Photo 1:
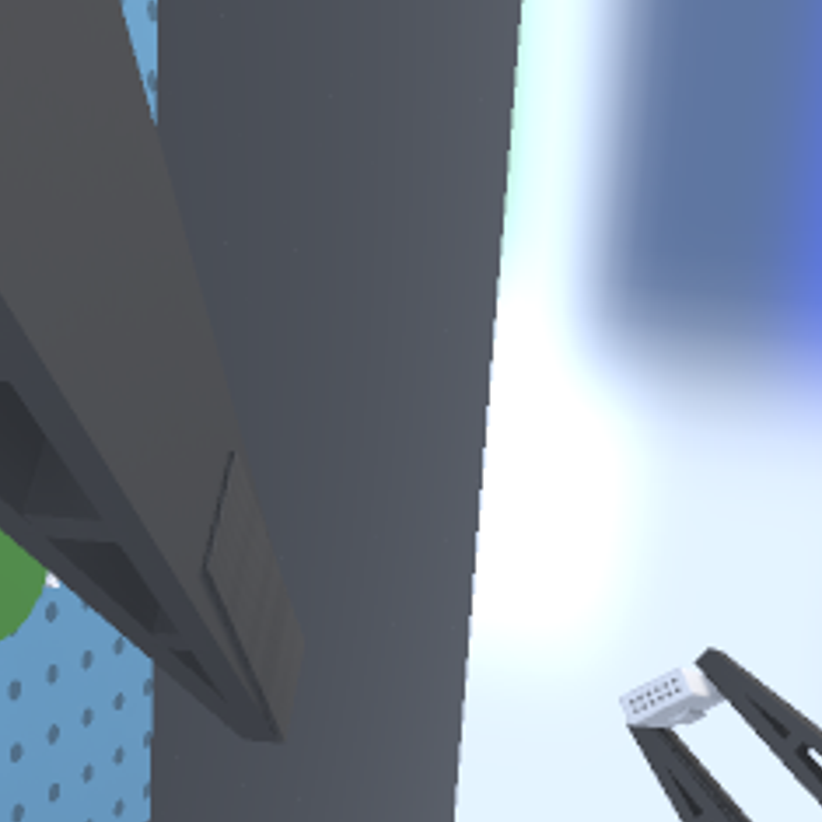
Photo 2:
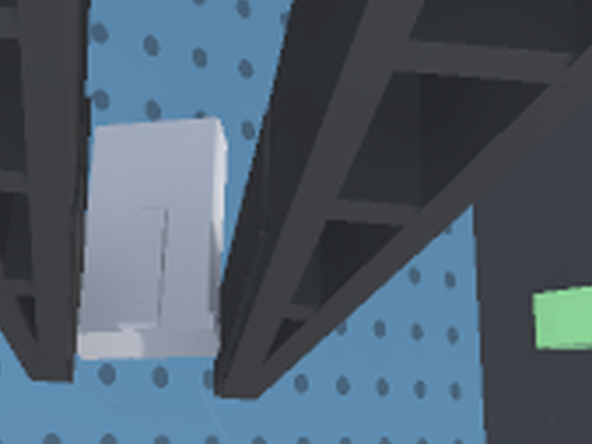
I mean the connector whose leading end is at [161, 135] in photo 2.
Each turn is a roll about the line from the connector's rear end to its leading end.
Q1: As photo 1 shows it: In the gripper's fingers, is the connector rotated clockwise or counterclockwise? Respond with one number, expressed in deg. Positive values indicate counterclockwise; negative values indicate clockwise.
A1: -16
